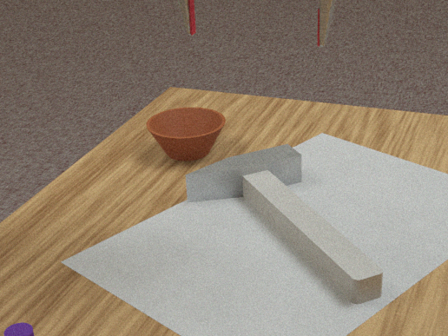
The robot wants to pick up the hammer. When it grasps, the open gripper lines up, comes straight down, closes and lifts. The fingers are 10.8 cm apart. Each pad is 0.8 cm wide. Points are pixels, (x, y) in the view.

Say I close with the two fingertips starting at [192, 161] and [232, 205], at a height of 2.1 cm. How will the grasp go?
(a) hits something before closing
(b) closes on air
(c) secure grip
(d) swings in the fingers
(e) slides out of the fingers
d
